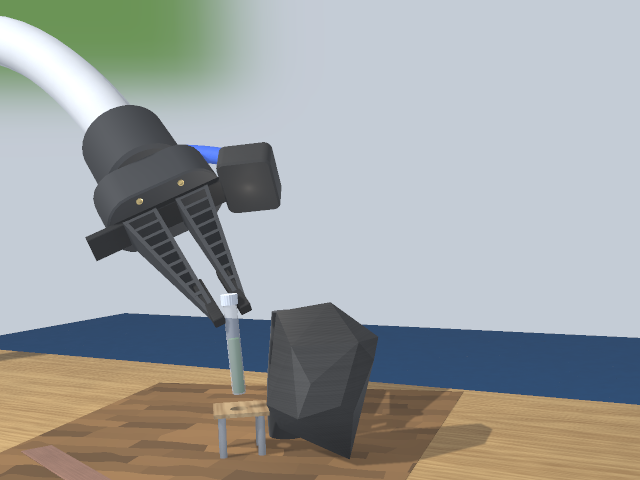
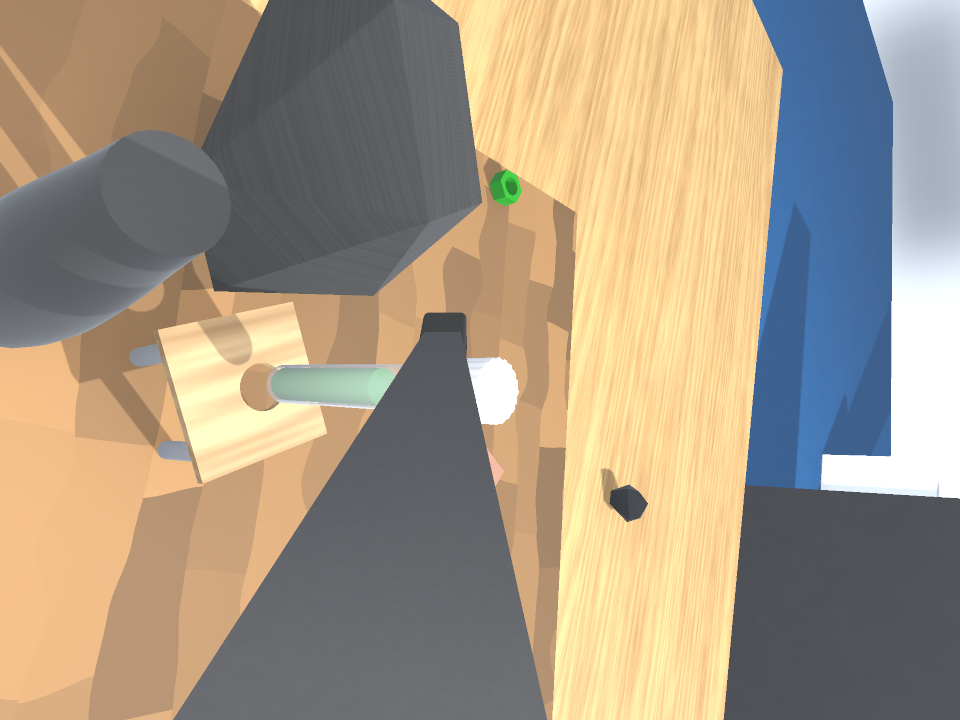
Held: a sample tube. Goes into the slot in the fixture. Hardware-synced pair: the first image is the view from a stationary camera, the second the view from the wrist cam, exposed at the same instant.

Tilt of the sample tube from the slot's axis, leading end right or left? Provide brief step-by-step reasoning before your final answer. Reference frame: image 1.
Leading end at x=239, y=393
50 mm back along its center line: x=231, y=320
If it were straight, that would be at x=236, y=320
The difference has a component of 4.9 px left
At about 1.49 px/mm, that's 4.9 / 1.49 = 3.3 mm
Its back end leans asin(3.3 / 50) = 4° that way, so its leading end points right
Answer: right

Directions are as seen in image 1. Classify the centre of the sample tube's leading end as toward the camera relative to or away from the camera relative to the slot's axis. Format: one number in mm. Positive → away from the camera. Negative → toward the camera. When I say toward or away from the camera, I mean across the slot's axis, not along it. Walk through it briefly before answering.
Image 1: leading end at x=239, y=393, slot at x=239, y=408
Image 2: leading end at x=282, y=383, slot at x=263, y=387
Let g be the gap along the axis, d the offset away from image 1's camera, and s the offset to the right in image 1
s ≈ 0.5 mm
In image 1 it looks 10.1 mm out along the axis: 0.97 g + 0.23 d = 10.1
In image 2 it looks 4.5 mm out along the axis: 0.48 g - 0.86 d - 0.15 s = 4.5
Solving: g = 10.3 mm, d = 0.4 mm
Answer: +0.4
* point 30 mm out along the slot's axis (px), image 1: x=237, y=364
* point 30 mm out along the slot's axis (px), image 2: x=331, y=381
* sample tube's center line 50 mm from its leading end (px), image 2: x=425, y=388
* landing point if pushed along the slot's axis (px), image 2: x=260, y=385
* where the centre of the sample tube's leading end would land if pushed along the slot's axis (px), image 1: x=239, y=408

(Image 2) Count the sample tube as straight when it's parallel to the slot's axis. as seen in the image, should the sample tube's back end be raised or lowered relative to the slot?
it should be raised.

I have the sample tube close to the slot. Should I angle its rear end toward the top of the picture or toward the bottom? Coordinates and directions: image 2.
Top

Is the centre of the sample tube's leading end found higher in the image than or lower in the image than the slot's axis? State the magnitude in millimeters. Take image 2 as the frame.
higher, 0.4 mm
